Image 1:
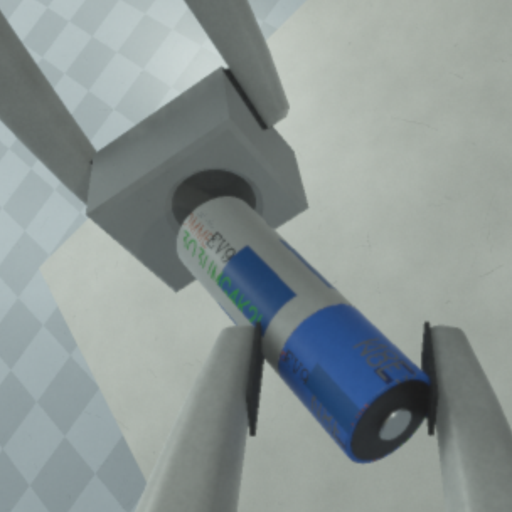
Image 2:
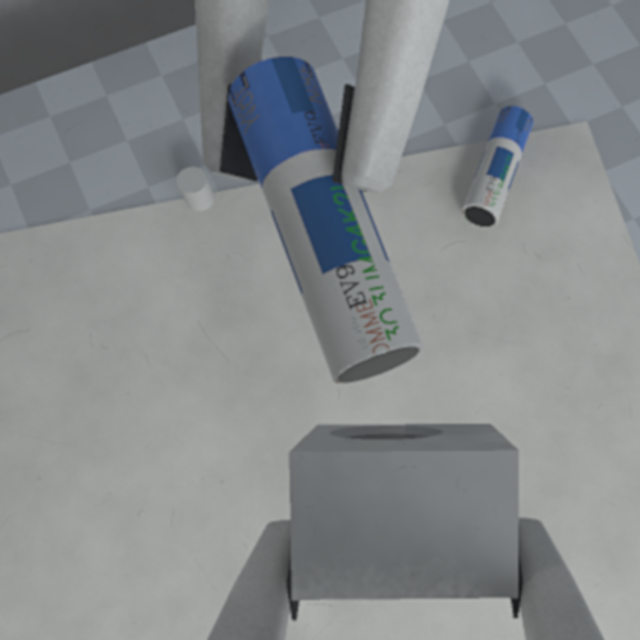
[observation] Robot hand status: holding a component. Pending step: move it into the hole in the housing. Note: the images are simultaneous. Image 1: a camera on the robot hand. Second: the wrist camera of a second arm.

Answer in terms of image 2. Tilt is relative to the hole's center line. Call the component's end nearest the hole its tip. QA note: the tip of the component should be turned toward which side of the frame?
Left
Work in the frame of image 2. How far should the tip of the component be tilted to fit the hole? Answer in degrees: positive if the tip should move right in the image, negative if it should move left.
-20°
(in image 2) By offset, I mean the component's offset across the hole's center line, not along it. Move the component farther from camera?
Yes
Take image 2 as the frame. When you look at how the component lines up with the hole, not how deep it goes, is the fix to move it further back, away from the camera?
Yes
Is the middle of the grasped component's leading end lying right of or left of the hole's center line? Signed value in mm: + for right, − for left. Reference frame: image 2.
-1.5
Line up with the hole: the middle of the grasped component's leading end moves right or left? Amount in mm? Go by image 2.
right, 1.5 mm
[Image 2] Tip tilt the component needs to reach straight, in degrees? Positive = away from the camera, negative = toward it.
+14°
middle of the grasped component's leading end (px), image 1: (215, 233)
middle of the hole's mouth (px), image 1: (214, 208)
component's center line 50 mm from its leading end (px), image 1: (331, 356)
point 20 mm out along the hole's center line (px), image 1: (219, 255)
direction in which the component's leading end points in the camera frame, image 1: [-0.59, -0.48, 0.65]
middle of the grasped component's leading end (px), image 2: (379, 365)
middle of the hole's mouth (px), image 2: (386, 431)
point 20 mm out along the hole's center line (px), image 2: (385, 341)
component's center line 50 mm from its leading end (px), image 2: (301, 163)
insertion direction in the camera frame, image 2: [0.01, 1.00, 0.10]
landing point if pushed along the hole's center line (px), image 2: (379, 433)
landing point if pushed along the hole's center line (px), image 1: (212, 199)
